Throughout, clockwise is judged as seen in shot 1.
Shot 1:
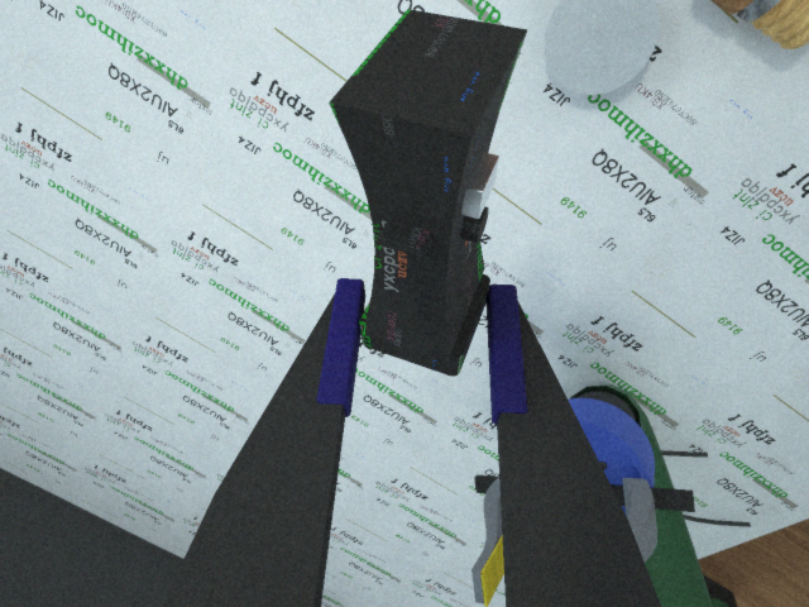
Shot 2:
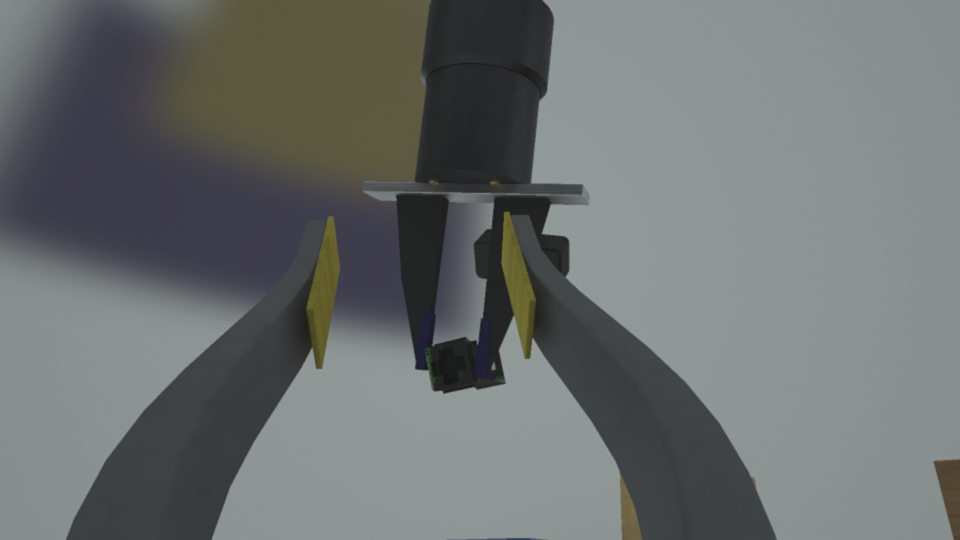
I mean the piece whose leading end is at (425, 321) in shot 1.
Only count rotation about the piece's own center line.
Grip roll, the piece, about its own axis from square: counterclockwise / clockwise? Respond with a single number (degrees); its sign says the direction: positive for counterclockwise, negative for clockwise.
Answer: -19
